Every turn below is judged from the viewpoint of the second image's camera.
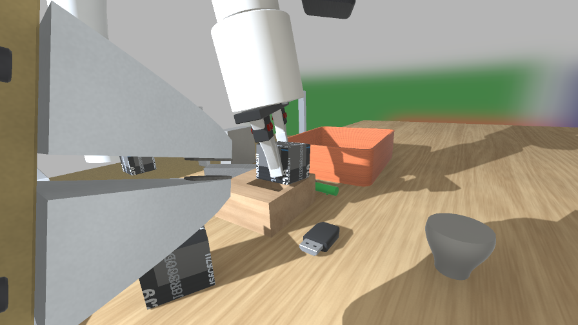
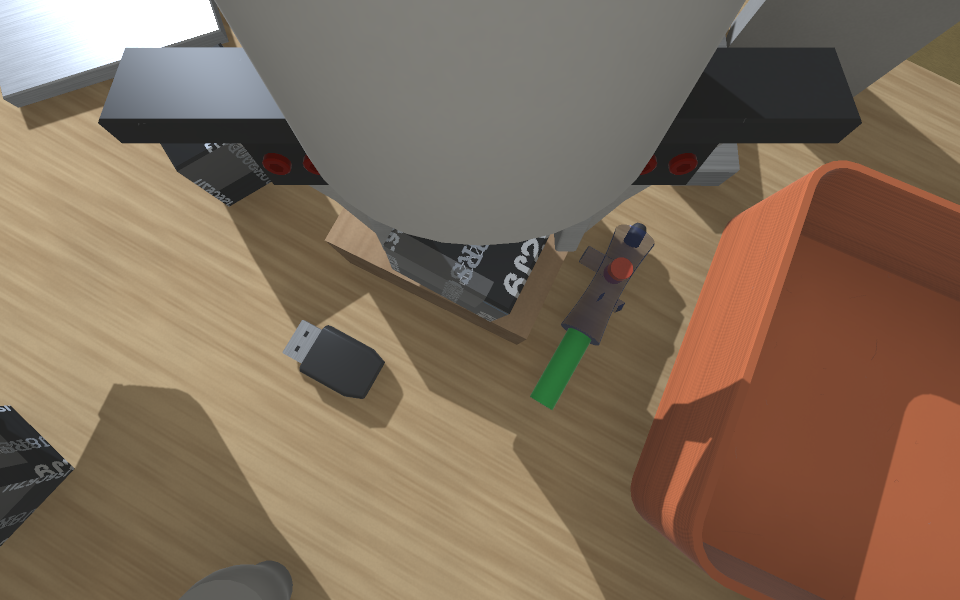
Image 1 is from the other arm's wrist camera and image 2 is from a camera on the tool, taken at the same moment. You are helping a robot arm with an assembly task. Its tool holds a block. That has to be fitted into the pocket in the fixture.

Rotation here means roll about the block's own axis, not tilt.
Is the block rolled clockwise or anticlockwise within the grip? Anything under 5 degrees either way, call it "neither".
Clockwise
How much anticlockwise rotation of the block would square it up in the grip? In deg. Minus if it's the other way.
28
